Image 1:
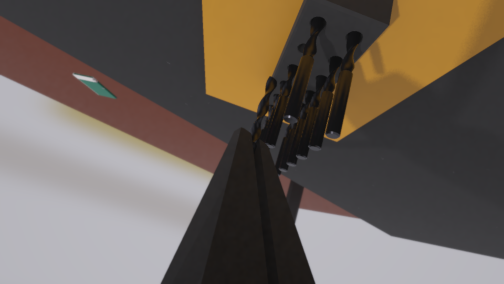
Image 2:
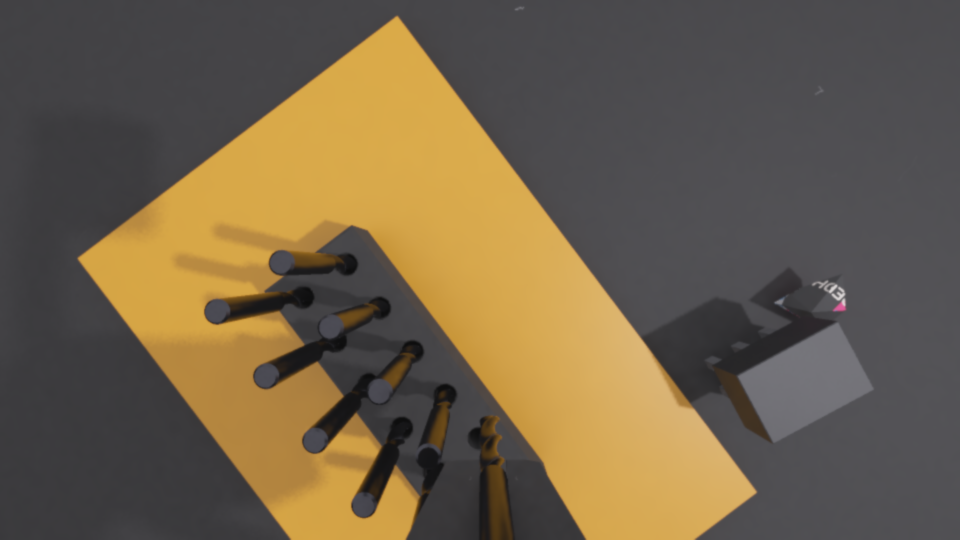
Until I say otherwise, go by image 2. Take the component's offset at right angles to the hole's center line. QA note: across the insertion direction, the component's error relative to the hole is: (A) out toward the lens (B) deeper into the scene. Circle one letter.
A
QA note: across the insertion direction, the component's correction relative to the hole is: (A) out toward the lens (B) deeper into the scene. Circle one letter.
B
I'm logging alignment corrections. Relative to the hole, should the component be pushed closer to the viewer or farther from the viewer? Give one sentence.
It should be pushed farther from the viewer.
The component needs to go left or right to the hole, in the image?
Left
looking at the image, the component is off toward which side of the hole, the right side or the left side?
the right side
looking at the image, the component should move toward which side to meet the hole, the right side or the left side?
the left side
